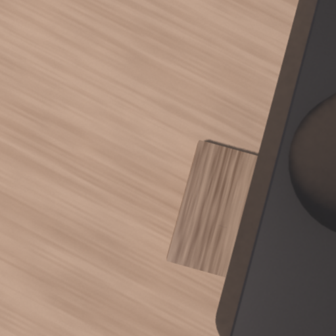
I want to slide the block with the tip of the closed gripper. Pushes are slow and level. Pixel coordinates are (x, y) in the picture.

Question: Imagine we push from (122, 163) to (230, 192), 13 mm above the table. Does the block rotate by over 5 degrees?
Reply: Yes
